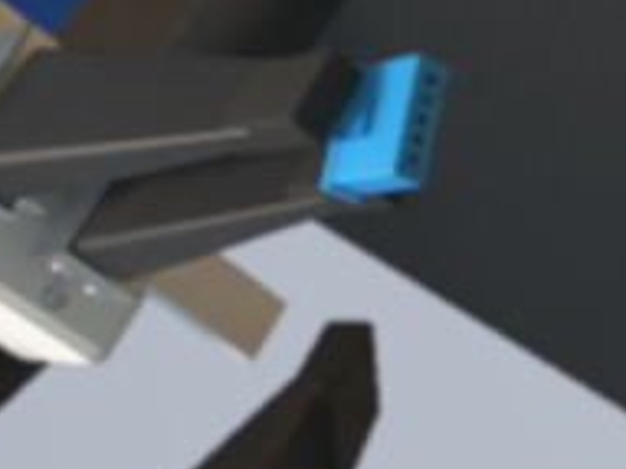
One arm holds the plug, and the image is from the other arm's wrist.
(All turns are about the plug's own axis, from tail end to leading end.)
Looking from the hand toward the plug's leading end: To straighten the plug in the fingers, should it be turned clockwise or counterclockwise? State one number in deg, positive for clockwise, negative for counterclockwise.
-18
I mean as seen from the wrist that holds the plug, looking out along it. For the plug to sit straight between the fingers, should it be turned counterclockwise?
Yes
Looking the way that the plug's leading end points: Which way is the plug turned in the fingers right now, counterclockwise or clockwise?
Clockwise
